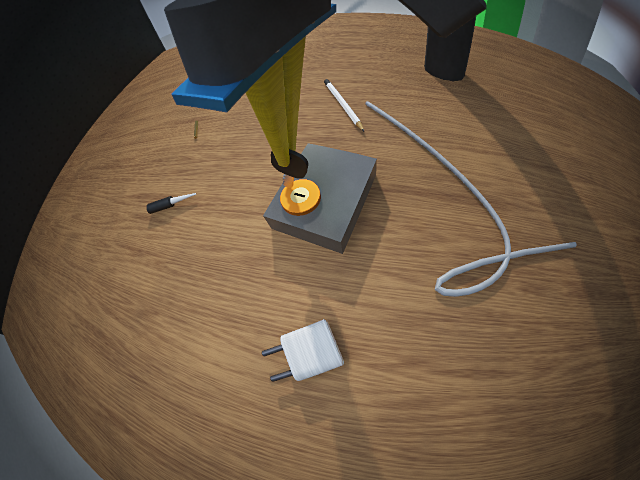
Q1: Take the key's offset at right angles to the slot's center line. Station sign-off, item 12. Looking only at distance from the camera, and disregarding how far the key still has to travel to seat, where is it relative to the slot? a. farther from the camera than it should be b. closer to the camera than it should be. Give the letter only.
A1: a

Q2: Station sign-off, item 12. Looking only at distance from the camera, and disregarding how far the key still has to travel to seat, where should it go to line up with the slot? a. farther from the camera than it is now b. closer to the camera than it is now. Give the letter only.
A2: b

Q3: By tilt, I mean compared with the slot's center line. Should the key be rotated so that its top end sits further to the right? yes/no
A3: no

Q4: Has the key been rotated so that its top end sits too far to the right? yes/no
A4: yes

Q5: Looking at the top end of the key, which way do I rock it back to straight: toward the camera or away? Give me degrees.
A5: Away from the camera, 12°

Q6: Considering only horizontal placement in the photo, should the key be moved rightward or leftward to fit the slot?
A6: It should be moved rightward.

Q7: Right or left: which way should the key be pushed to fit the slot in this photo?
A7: It should be pushed to the right.
